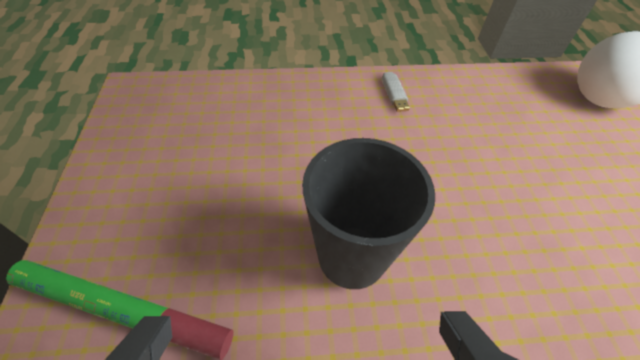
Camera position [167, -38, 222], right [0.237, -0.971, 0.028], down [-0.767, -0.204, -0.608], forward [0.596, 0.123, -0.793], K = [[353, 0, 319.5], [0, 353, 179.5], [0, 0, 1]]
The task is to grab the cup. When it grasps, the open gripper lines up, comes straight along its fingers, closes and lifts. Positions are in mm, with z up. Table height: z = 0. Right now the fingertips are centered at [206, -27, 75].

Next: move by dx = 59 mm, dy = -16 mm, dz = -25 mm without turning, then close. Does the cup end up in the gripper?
Yes

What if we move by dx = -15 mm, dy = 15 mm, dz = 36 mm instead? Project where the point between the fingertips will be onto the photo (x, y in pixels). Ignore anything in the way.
[246, 328]

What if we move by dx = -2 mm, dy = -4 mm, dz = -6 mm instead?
[316, 335]

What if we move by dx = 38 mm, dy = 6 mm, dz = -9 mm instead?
[314, 248]

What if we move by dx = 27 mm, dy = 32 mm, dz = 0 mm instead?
[255, 247]

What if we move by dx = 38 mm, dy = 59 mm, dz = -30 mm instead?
[222, 242]
